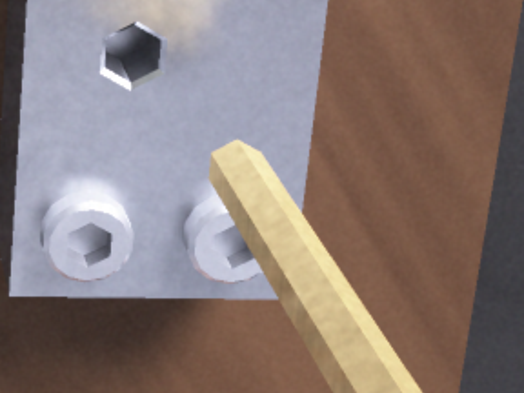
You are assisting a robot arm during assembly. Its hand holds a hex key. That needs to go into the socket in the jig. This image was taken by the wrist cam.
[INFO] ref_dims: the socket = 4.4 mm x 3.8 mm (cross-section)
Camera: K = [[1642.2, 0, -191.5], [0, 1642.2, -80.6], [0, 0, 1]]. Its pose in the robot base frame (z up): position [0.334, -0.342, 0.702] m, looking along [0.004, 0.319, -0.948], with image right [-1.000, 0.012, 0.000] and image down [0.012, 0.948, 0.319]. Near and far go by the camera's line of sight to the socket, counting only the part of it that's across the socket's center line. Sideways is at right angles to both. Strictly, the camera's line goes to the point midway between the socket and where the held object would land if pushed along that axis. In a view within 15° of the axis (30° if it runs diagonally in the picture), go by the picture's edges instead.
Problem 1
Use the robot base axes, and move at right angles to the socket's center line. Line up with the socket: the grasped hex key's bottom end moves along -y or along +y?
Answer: -y
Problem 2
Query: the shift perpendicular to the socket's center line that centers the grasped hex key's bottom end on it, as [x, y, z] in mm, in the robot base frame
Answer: [4.8, -3.4, 0.0]
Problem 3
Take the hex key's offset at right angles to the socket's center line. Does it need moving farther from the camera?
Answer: No.
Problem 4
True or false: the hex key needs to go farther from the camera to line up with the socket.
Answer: False
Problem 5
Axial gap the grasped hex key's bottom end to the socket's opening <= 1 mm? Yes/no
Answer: No
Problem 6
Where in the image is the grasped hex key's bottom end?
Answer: (233, 164)
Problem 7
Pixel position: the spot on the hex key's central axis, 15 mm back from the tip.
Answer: (308, 283)
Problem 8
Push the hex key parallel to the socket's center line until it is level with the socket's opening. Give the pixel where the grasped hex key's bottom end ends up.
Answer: (198, 99)
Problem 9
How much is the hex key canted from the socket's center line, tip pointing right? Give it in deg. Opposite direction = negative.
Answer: -2
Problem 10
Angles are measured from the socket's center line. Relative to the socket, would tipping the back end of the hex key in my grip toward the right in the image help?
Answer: No
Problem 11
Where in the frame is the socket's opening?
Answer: (133, 55)
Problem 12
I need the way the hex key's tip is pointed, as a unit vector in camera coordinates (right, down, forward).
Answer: [-0.04, -0.31, 0.95]
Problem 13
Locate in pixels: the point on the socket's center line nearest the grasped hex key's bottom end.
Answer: (162, 117)
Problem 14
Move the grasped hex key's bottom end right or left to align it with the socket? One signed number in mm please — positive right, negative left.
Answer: -2.7
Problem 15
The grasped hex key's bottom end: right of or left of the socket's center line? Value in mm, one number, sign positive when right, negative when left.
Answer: +2.7
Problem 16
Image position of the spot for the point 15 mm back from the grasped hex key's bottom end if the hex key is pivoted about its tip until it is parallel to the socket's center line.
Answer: (298, 286)
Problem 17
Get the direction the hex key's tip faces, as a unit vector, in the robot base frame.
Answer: [0.04, 0.01, -1.00]
